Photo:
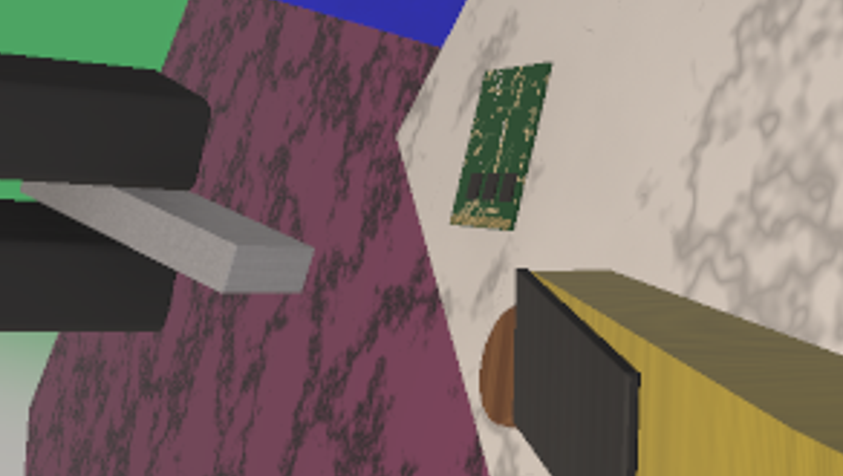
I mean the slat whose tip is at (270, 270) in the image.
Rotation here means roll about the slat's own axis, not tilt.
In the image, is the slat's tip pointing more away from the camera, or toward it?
toward
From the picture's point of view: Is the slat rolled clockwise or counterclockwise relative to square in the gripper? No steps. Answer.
clockwise
